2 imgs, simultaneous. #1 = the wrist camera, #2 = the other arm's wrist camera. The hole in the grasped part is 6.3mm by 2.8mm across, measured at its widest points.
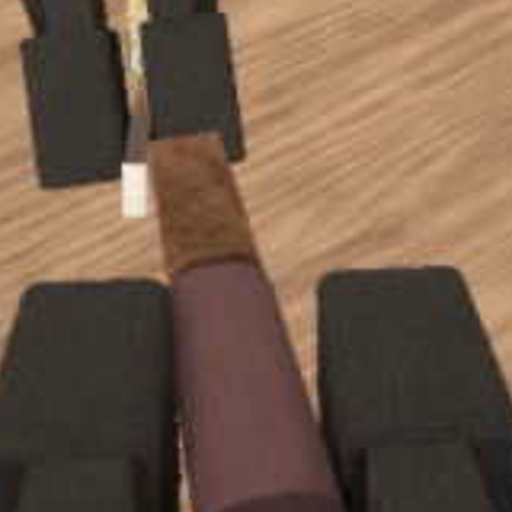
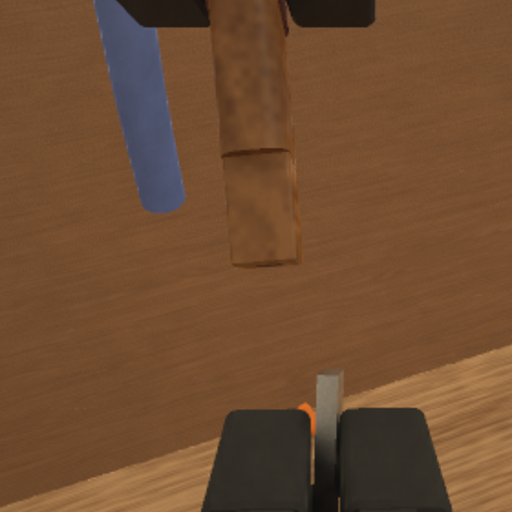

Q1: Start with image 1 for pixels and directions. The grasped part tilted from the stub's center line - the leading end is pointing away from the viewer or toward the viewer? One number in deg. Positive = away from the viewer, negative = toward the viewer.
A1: 1
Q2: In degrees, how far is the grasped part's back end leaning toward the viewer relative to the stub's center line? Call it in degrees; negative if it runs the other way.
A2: 1
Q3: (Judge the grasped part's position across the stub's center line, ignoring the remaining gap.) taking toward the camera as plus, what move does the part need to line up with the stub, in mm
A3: -7.1 mm
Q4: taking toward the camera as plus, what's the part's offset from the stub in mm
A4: +7.1 mm
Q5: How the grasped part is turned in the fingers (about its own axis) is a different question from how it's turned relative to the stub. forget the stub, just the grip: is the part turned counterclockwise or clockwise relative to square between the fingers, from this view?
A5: counterclockwise
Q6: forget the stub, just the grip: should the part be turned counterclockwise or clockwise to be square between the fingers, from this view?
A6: clockwise
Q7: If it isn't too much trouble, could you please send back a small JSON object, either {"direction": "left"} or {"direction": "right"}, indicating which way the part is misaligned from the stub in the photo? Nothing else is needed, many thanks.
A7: {"direction": "right"}
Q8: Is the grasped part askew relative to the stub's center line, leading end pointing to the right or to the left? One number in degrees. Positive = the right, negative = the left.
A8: -7
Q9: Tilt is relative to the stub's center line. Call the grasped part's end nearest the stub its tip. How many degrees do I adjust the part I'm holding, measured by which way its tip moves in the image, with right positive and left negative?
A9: 7°
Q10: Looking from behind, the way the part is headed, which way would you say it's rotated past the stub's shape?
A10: Counterclockwise.
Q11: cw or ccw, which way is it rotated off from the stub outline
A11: ccw
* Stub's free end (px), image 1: (133, 190)
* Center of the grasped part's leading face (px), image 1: (189, 184)
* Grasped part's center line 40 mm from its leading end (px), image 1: (256, 488)
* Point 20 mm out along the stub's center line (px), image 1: (116, 295)
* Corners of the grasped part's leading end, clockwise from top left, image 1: (146, 140), (219, 129), (230, 228), (160, 239)
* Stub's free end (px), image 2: (331, 371)
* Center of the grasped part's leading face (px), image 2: (270, 265)
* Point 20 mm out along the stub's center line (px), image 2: (337, 196)
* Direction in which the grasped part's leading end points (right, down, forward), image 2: [0.08, 1.00, -0.03]
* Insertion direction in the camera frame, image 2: [-0.04, 1.00, -0.02]
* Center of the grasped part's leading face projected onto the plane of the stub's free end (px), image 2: (265, 377)
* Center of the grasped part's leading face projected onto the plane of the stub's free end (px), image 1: (192, 133)
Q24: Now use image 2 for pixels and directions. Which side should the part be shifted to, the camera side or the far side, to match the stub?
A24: The far side, 5.4 mm.
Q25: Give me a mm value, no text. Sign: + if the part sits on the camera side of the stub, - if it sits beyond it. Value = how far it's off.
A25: 5.4
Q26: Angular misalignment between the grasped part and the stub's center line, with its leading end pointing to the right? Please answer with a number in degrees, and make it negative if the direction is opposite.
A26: 7
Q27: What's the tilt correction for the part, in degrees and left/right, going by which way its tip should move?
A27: 7° left
